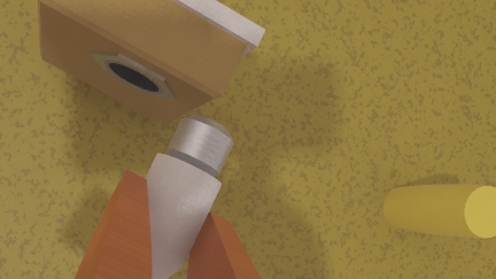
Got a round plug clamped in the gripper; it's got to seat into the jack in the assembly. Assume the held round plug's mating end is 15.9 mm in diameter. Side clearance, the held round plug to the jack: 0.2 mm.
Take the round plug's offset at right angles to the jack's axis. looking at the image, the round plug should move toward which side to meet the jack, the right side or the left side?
the left side
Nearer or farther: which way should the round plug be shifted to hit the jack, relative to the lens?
Farther
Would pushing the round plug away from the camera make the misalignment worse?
No
